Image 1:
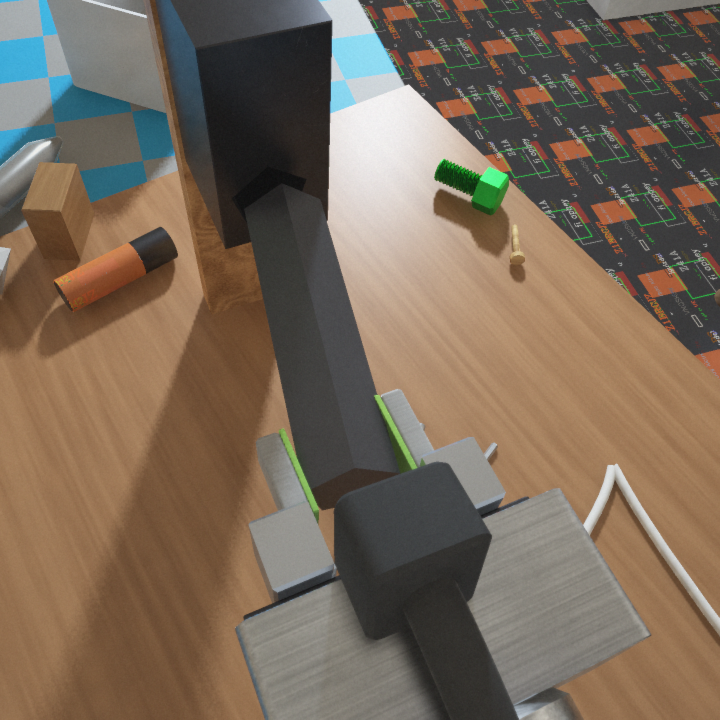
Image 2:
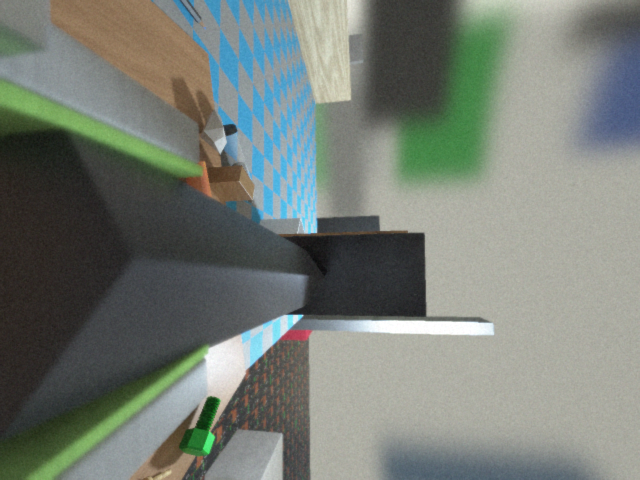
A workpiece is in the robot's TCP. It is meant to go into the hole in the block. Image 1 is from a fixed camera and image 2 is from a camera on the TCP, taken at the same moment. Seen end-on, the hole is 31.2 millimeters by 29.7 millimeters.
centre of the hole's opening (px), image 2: [299, 271]

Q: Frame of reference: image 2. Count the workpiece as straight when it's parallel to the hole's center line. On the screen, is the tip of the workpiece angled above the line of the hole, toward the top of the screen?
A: No

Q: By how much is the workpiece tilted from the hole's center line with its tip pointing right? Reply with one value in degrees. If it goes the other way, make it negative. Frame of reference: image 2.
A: 1
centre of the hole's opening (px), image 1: [270, 198]
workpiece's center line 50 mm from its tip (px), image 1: [308, 313]
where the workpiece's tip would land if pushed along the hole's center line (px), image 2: [300, 274]
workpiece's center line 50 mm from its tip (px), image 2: [262, 275]
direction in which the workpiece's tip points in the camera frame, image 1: [-0.23, -0.82, 0.52]
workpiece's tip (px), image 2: [296, 277]
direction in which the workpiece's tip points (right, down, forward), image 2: [0.16, 0.16, 0.98]
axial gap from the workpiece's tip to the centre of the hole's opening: 10.1 mm
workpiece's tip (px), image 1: [283, 213]
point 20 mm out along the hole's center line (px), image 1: [288, 232]
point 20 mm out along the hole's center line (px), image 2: [290, 277]

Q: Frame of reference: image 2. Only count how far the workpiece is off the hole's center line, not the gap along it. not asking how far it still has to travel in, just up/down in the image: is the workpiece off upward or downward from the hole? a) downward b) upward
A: a

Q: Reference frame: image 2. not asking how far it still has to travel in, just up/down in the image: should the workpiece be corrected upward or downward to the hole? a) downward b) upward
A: b
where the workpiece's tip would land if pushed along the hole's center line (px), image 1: [274, 196]
